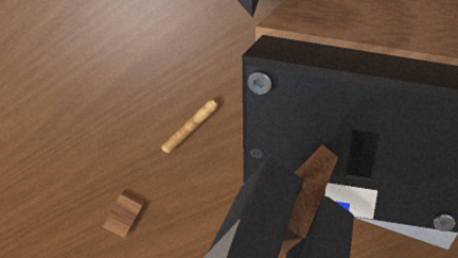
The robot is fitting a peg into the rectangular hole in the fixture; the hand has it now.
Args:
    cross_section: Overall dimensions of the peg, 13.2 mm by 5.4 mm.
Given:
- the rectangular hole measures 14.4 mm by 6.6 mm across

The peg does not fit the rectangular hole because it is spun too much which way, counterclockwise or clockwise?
clockwise
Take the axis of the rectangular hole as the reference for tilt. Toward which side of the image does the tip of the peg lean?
Right
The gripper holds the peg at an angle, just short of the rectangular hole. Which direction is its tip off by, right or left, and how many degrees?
Right, 4 degrees
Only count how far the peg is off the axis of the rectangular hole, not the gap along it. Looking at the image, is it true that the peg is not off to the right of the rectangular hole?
Yes
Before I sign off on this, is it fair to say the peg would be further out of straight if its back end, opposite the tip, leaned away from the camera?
Yes
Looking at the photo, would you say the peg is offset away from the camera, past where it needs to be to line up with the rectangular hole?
Yes
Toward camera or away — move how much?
4.6 mm toward the camera.
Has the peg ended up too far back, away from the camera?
Yes
